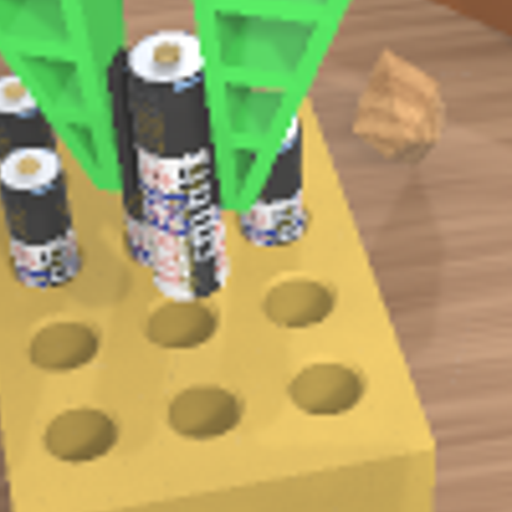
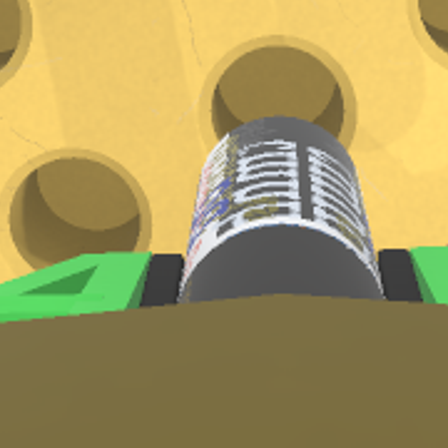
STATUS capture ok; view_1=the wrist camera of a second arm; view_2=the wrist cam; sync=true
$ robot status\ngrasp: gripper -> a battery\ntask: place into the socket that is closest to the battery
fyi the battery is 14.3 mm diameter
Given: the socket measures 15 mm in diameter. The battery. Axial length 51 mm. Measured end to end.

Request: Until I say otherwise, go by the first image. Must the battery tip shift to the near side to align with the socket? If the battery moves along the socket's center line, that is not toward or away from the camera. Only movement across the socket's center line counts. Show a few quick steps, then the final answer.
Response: The first image: tip at [190, 275], socket at [202, 407]
The second image: tip at [279, 194], socket at [277, 113]
Let g be the gap along the axis, d the offset away from the first image's camera, and s the offset to the right in the first image
s ≈ 0.3 mm
In the first image it looks 25.3 mm out along the axis: 0.67 g + 0.74 d = 25.3
In the second image it looks 7.1 mm out along the axis: 0.21 g - 0.91 d - 0.36 s = 7.1
Solving: g = 37.1 mm, d = 0.6 mm
So: yes

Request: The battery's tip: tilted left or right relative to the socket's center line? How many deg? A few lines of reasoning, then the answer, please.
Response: Tip at [190, 275]
50 mm back along its center line: [167, 56]
If it were straight, that would be at [167, 56]
The difference has a component of 0.0 px right
At about 5.98 px/mm, that's 0.0 / 5.98 = 0.0 mm
Its tail end leans asin(0.0 / 50) = 0° that way
So: 0 degrees
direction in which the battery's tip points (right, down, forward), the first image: [0.06, 0.60, 0.80]
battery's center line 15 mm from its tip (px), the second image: [280, 243]
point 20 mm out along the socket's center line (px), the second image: [278, 156]
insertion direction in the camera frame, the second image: [-0.01, -0.20, 0.98]
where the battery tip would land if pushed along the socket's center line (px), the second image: [277, 106]
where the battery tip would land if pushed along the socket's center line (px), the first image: [203, 404]

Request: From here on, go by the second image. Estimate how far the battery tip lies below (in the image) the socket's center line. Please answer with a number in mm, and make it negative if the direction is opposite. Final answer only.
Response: -0.8

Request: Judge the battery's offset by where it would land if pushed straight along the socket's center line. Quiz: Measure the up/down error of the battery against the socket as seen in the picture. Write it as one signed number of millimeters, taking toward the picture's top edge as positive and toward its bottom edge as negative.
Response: +0.8 mm
